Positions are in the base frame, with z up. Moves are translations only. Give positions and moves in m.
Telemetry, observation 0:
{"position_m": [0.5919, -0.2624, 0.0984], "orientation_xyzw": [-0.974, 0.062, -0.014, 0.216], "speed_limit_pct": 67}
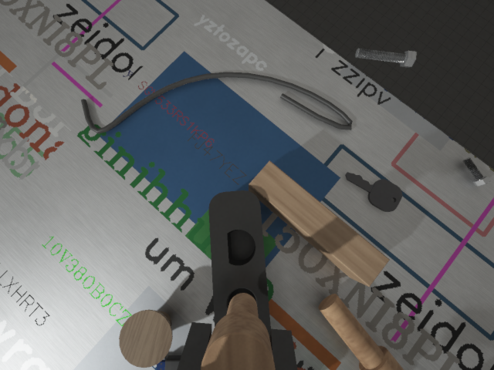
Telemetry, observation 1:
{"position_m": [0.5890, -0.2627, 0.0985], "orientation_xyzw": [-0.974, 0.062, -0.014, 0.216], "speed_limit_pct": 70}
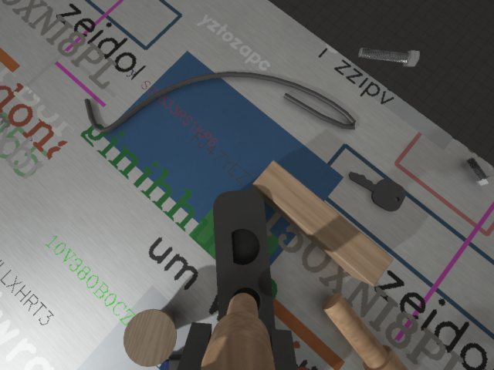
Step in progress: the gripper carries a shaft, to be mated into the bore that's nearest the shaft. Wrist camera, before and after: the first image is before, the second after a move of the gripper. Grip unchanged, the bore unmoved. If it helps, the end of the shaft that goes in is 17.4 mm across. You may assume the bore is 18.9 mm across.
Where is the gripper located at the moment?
[0.5890, -0.2627, 0.0985]
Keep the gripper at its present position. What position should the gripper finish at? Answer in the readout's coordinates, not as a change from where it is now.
[0.5890, -0.2627, 0.0985]
